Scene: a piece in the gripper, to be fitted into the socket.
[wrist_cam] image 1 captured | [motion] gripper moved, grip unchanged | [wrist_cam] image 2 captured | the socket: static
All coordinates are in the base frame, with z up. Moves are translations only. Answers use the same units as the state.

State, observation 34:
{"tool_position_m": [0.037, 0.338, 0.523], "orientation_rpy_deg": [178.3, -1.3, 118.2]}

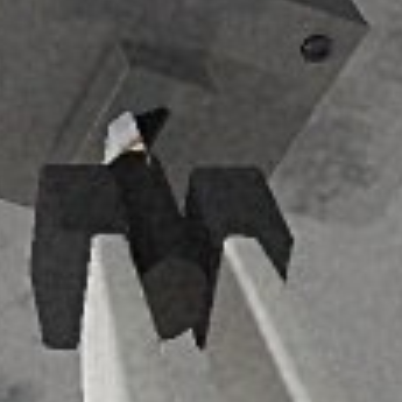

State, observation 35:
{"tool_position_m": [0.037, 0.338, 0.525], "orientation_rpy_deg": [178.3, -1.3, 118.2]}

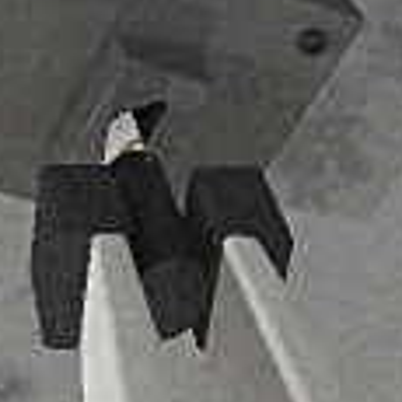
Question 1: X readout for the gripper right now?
0.037 m
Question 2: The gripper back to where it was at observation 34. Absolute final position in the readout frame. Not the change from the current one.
[0.037, 0.338, 0.523]
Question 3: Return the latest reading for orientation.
[178.3, -1.3, 118.2]
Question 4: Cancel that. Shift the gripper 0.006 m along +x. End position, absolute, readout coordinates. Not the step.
[0.043, 0.338, 0.525]
